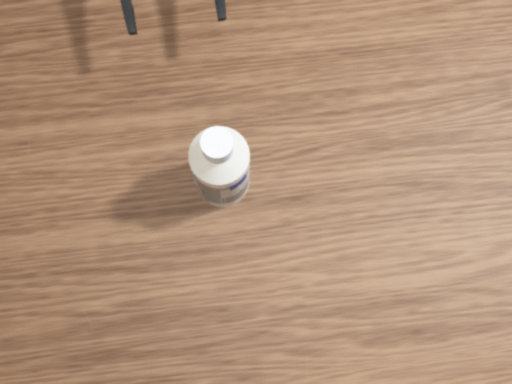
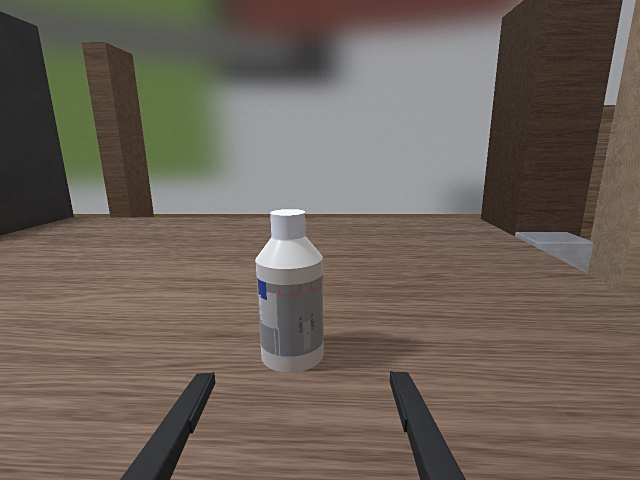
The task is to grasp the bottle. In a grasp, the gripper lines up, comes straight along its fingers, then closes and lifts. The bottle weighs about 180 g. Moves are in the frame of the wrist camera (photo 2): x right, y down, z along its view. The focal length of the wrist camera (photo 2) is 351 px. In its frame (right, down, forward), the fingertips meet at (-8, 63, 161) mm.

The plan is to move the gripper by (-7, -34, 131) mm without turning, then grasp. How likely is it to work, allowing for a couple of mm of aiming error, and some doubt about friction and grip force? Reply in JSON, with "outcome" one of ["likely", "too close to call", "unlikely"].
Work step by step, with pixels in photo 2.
Open fingertips: (253, 274) and (349, 273)
Their height above the table: 78 mm
Way in: clear.
The fingers overlap it by 23 mm from their tips.
Width at the pads: 54 mm
Once gripped, the pads press on it about 15° from head-on.
Weight: about 180 g
Center of mass: (290, 298)
The pads can hold that.
Answer: {"outcome": "likely"}

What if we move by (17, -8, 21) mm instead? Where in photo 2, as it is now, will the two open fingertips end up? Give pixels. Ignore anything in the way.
(260, 345) and (415, 344)

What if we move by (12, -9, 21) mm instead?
(250, 344) and (404, 343)

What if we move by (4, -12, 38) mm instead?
(242, 329) and (383, 328)

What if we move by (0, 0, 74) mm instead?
(248, 334) and (367, 333)
